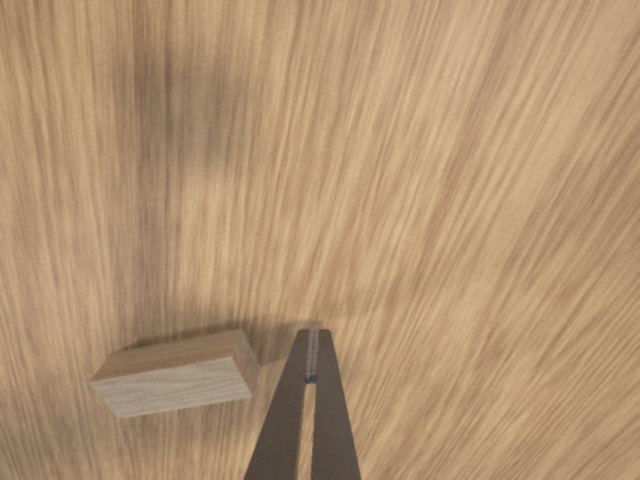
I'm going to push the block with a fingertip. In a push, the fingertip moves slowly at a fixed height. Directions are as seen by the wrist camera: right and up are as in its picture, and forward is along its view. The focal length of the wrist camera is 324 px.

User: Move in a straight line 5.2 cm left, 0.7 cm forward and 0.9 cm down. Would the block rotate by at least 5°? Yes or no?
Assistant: Yes
